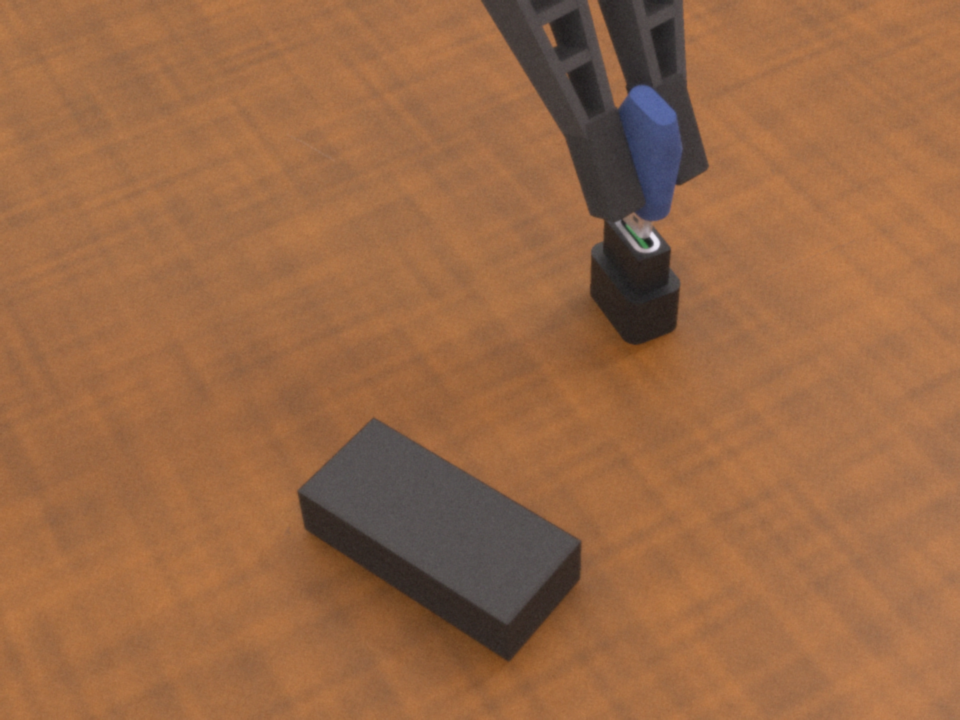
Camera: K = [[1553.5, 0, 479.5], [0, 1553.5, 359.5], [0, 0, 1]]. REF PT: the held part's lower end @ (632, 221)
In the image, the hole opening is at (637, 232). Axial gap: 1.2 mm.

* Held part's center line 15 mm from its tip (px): (643, 160)
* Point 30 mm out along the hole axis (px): (645, 88)
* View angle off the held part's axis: 40.4°
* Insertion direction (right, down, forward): [0.03, 0.67, 0.74]
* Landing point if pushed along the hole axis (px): (632, 227)
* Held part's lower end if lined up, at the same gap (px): (637, 227)
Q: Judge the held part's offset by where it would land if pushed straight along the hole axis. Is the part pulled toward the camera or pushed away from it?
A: pushed
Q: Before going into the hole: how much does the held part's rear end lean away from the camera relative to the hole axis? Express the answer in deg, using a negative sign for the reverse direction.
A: -6.9
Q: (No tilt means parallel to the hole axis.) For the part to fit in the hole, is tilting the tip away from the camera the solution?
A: No
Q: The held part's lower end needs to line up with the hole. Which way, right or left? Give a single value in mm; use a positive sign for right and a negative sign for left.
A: 0.8
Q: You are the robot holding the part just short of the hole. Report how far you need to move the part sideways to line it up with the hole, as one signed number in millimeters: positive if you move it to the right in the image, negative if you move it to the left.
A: +0.8 mm
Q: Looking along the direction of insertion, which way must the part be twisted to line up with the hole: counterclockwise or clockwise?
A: clockwise
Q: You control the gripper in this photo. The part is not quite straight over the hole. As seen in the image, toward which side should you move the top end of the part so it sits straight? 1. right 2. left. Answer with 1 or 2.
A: 2
